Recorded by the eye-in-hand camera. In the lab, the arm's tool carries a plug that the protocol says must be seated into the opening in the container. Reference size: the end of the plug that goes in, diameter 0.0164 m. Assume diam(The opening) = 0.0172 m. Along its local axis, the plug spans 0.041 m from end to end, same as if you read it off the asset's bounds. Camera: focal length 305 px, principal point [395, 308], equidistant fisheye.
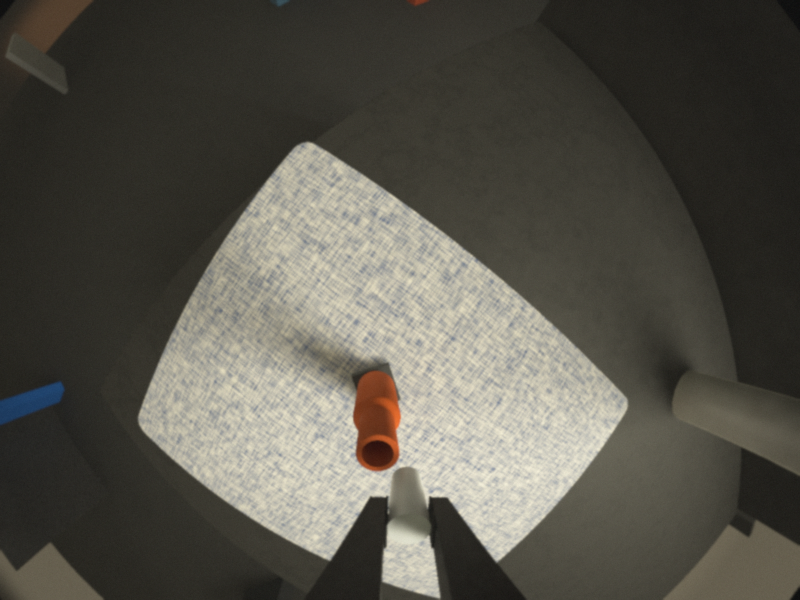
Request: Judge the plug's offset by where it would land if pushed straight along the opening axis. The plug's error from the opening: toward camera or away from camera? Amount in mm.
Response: Away from camera, 10.7 mm.
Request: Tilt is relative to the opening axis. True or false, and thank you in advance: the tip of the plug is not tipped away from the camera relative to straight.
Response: False
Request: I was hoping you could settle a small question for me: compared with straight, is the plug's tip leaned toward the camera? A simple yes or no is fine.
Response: No
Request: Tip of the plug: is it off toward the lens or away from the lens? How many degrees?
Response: Away from the lens, 3°
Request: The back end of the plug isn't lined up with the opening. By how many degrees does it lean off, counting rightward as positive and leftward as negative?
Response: -4°
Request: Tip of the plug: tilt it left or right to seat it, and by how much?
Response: Left by 4°
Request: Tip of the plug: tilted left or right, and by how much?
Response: Right by 4°
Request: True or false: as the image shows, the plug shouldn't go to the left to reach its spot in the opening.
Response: False
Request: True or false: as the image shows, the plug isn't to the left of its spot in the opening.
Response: True
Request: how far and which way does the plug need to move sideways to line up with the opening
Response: 13.4 mm left
